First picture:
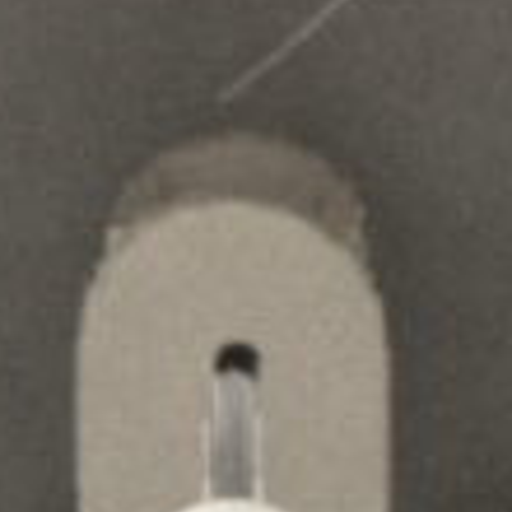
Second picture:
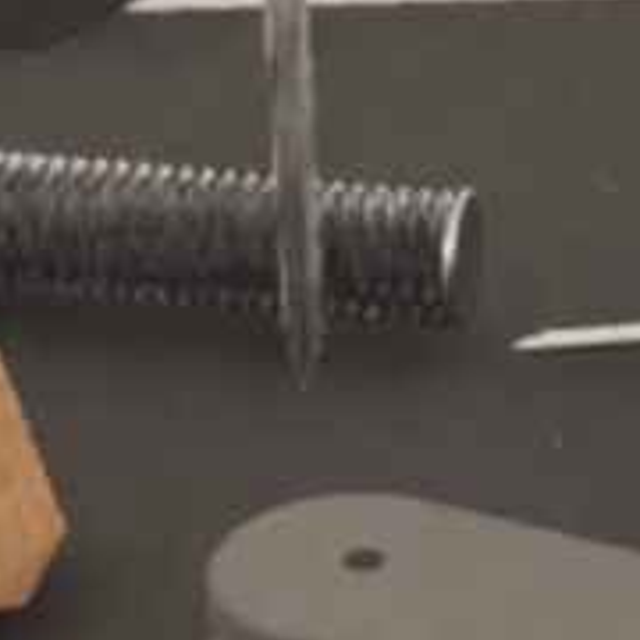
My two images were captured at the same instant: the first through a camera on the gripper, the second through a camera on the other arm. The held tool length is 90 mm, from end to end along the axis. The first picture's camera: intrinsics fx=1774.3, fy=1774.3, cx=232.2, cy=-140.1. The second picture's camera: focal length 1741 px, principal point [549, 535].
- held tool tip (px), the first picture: [232, 372]
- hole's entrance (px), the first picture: [238, 364]
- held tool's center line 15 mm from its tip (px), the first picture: [232, 454]
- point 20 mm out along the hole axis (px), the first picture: [230, 462]
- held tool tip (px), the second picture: [306, 386]
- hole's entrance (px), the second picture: [363, 560]
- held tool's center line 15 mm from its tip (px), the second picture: [296, 209]
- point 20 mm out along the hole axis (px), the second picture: [351, 345]
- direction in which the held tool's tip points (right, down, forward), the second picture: [-0.02, 0.87, 0.49]
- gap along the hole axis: 15.4 mm
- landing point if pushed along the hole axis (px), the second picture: [318, 547]
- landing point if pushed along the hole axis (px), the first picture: [238, 306]
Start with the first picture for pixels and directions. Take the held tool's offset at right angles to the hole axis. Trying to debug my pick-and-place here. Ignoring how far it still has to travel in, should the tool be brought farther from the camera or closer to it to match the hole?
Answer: Farther
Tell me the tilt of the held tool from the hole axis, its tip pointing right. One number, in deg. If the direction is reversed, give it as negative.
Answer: -2
